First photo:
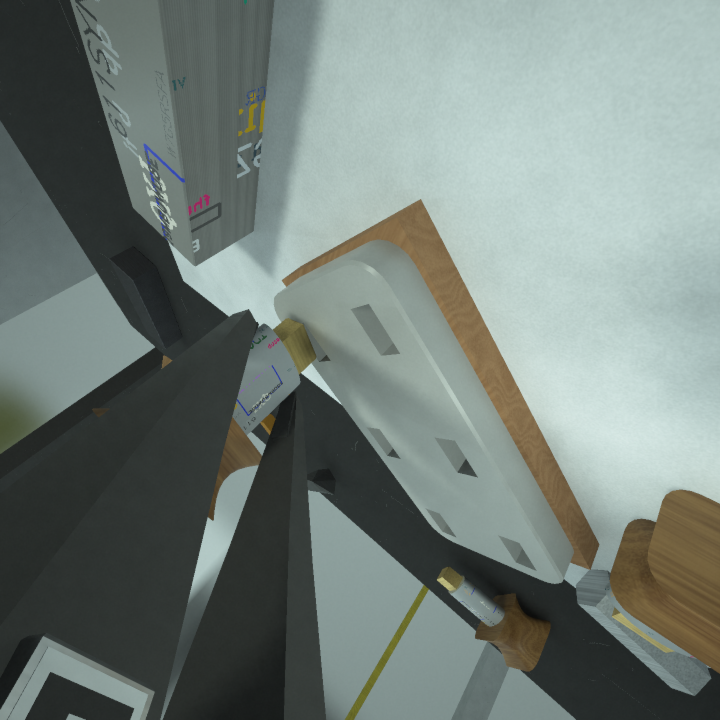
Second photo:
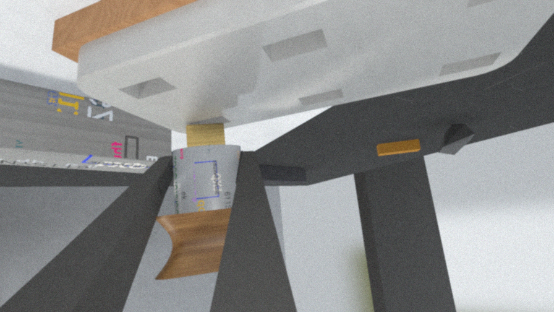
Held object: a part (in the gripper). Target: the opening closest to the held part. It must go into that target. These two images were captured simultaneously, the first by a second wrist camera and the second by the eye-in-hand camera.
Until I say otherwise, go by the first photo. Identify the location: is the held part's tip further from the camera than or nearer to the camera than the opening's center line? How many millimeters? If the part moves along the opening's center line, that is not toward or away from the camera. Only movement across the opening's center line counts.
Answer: Further, 0.7 mm

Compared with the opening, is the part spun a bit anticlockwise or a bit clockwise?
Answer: clockwise

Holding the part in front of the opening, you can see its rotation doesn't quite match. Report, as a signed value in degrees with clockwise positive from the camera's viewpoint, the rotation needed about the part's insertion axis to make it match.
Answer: -29 degrees

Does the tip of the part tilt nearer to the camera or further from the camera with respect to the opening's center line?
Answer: Nearer

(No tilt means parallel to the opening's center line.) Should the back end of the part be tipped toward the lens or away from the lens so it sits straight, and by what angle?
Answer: Toward the lens, 2°

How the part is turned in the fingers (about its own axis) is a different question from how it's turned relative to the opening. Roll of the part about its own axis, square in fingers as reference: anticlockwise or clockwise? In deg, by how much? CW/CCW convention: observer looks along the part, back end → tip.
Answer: Clockwise, 11 deg

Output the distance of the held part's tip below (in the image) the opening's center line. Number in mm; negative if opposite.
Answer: -4.0

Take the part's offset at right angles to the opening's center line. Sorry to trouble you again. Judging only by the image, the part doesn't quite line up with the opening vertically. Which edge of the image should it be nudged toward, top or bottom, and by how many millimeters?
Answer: Bottom, 4.0 mm
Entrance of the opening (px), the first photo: (311, 343)
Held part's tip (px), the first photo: (302, 337)
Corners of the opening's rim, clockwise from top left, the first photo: (292, 325), (303, 322), (330, 360), (319, 361)
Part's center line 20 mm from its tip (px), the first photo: (266, 369)
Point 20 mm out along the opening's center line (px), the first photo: (276, 374)
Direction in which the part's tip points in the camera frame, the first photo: [0.62, -0.64, 0.45]
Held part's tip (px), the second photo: (205, 126)
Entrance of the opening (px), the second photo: (210, 122)
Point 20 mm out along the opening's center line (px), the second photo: (211, 160)
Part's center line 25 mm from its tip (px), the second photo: (209, 174)
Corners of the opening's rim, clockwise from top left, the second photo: (188, 123), (221, 115), (231, 121), (199, 128)
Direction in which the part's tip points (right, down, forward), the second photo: [-0.12, -0.97, 0.21]
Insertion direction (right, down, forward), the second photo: [-0.09, -0.97, 0.23]
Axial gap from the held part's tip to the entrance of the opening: 1.0 mm
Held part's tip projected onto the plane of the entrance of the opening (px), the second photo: (205, 124)
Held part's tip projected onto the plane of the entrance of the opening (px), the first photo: (304, 336)

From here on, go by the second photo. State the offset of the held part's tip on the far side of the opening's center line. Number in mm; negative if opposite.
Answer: 3.4

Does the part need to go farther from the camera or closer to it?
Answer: Closer to the camera, by 3.4 mm.
